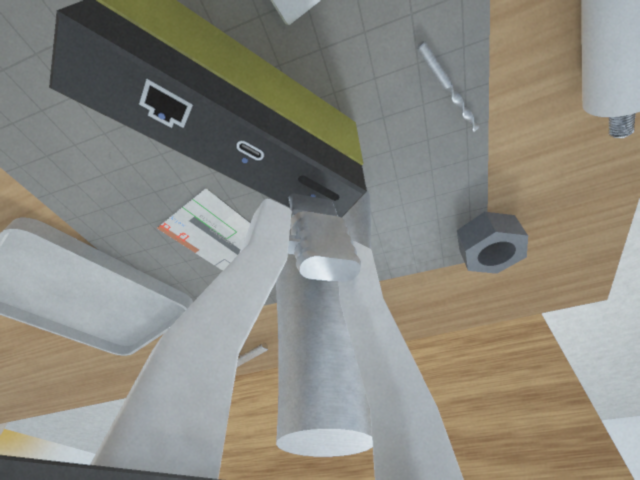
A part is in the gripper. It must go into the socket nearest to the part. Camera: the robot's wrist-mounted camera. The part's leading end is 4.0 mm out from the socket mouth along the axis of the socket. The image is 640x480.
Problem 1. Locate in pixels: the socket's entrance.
(319, 188)
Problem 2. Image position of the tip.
(311, 199)
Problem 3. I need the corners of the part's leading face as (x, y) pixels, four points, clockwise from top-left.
(291, 193), (332, 200), (330, 205), (289, 198)
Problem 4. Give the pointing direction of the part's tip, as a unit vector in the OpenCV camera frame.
[-0.17, -0.63, 0.76]
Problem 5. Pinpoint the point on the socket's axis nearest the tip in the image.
(319, 194)
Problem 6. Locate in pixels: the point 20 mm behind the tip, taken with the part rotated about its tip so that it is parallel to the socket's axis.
(310, 234)
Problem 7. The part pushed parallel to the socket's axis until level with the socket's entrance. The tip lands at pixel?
(311, 193)
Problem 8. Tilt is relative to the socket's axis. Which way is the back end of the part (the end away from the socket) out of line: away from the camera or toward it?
Toward it
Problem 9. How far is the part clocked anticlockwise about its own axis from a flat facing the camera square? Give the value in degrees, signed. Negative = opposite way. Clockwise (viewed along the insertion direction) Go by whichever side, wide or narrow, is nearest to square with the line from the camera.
-29.8
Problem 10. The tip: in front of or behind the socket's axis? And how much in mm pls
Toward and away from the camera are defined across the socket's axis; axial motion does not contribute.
2.4 mm behind
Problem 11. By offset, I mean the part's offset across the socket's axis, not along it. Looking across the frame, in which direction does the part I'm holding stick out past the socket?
To the left.
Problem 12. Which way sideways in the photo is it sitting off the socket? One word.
left
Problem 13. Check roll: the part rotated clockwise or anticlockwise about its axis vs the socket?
anticlockwise
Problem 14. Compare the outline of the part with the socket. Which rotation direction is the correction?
Clockwise
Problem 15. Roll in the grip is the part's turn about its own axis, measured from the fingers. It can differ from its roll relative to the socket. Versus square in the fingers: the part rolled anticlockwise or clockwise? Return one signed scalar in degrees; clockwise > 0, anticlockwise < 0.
-16.4
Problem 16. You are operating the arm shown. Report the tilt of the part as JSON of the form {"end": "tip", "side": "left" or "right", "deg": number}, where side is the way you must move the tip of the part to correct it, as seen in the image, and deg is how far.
{"end": "tip", "side": "right", "deg": 9.4}
